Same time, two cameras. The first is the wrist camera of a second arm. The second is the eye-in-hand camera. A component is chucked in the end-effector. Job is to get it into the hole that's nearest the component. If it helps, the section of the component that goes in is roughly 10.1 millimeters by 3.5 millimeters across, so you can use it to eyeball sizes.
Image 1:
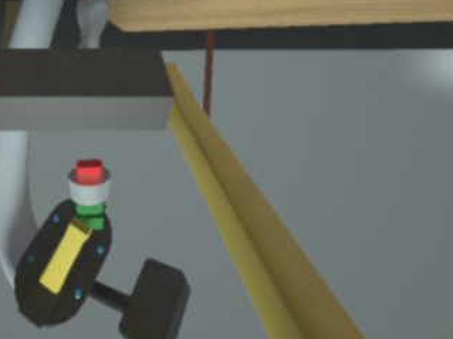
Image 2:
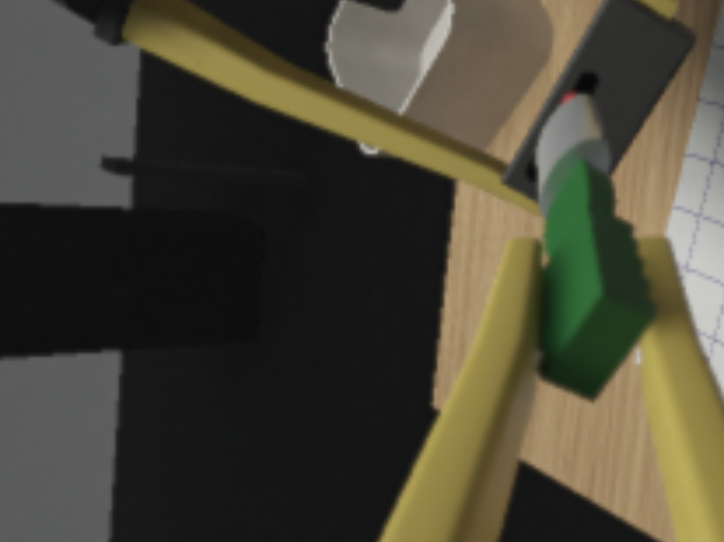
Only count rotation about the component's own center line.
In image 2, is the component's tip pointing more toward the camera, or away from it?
Away
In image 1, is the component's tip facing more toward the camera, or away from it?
Toward
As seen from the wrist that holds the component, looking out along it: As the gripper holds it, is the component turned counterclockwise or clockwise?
Clockwise
